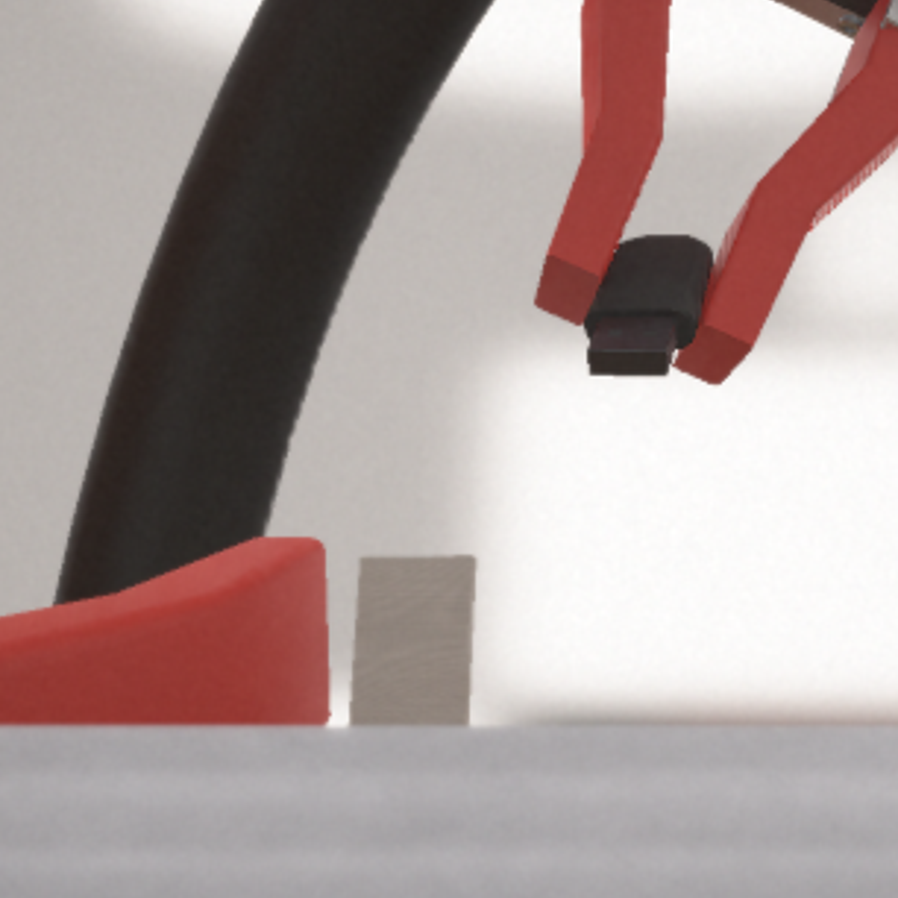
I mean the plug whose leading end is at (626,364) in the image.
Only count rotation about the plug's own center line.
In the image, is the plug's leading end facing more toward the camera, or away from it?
toward

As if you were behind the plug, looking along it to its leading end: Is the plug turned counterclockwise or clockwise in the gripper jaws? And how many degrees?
clockwise, 25.5°

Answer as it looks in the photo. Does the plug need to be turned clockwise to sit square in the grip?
yes

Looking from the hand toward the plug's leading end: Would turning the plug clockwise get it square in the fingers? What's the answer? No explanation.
no
